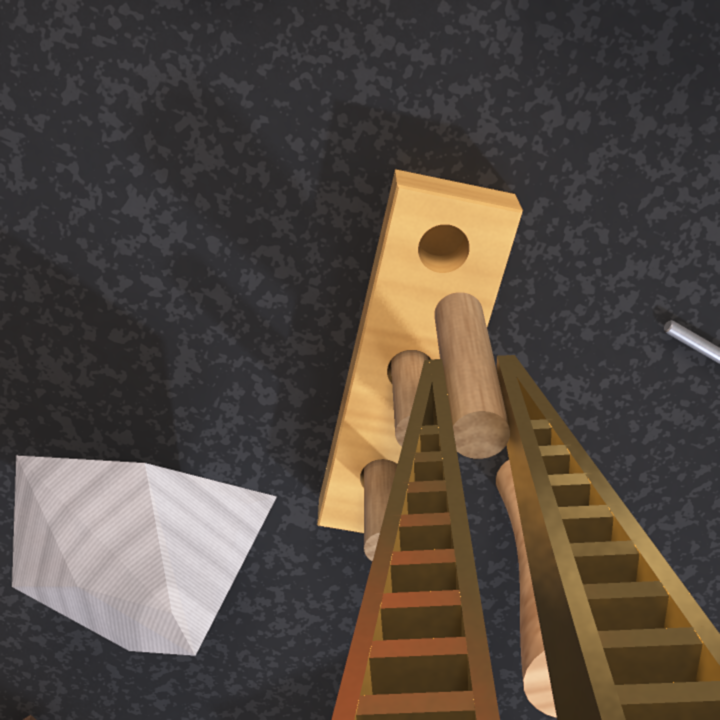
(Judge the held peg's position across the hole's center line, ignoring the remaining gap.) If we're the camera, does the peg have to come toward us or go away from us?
toward us
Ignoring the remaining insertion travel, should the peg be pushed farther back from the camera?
No.
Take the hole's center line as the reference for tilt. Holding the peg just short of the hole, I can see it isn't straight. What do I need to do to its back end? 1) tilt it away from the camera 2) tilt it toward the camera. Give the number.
2
